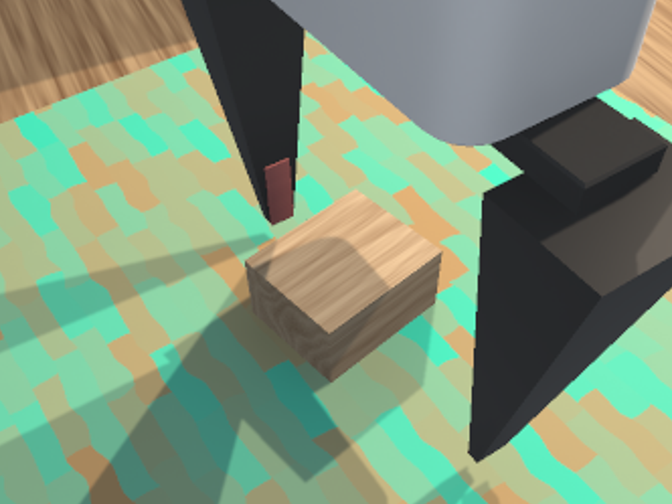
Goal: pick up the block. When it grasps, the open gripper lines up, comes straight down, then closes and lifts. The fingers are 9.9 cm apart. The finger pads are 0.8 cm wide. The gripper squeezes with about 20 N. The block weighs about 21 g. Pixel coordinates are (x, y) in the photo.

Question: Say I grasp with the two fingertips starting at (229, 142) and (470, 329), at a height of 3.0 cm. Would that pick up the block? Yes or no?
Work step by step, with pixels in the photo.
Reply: Way in: clear.
Between the pads: nothing. They close 0.7 cm short of it.
Answer: No
